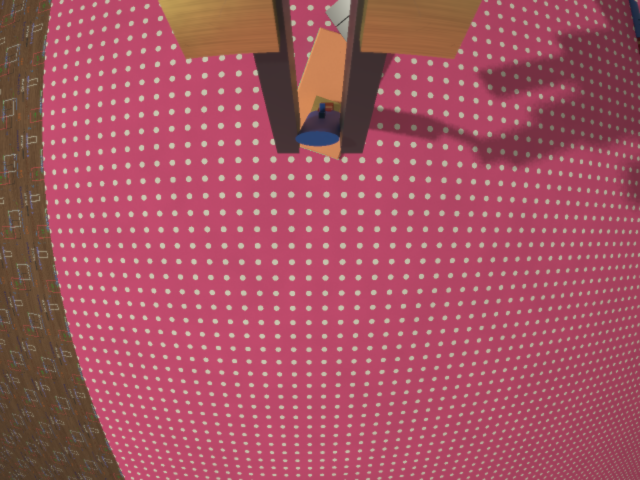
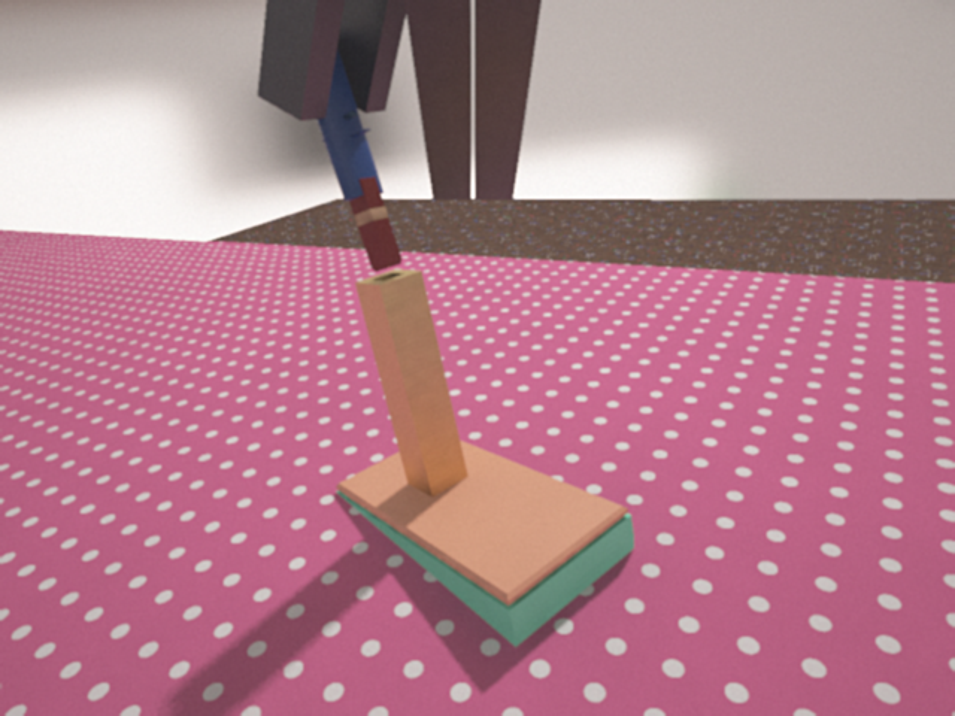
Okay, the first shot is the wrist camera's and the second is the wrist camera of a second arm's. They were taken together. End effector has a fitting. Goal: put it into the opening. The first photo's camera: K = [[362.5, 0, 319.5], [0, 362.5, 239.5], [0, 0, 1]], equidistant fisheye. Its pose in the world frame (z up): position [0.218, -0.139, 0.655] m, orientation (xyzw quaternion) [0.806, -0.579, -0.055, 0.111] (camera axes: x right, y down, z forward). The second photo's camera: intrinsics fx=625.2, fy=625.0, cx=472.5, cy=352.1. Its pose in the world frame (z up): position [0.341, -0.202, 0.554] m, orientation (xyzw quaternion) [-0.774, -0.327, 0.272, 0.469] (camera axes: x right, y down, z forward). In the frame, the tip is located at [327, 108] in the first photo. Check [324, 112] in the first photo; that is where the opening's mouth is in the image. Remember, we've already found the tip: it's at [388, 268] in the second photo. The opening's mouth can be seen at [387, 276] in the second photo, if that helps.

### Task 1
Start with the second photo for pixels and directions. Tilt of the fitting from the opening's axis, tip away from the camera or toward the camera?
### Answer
toward

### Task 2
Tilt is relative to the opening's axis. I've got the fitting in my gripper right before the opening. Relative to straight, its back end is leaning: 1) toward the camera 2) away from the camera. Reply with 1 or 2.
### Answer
2

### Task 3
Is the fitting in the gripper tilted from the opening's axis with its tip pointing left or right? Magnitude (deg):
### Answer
right, 5 degrees

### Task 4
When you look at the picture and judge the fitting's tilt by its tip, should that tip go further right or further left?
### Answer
The tip should go further left.

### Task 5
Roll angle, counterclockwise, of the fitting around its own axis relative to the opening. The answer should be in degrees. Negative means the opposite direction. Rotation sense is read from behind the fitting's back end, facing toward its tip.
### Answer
+20

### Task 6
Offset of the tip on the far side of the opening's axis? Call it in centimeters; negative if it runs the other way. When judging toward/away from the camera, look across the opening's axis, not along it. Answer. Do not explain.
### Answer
-0.18
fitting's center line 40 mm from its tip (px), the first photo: [319, 133]
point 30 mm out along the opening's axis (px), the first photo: [325, 113]
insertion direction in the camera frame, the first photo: [0.00, -0.36, 0.93]
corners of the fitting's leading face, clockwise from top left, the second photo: [375, 272], [389, 267], [400, 264], [387, 268]
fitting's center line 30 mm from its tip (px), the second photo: [338, 116]
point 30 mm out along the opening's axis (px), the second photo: [349, 121]
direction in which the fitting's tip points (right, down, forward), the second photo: [0.30, 0.94, 0.16]
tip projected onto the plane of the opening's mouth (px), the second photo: [390, 277]
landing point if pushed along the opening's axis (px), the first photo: [327, 108]
